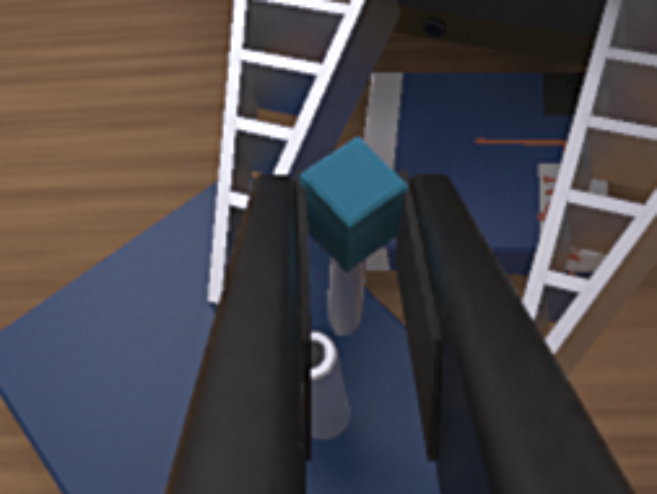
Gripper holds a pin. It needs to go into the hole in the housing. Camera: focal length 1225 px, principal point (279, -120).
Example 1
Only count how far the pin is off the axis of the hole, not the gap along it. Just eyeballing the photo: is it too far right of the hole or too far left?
It's too far right.
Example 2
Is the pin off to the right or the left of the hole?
It's off to the right.
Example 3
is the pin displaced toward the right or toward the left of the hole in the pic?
toward the right
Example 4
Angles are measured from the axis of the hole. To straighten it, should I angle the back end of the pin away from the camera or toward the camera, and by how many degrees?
Away from the camera, 7 degrees
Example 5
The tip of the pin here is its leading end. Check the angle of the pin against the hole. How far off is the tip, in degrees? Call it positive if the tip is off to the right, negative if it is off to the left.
-8°
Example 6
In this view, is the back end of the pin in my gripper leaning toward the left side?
No
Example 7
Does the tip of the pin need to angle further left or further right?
Further right
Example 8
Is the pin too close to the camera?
No.
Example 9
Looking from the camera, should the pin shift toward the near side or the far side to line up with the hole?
Near side
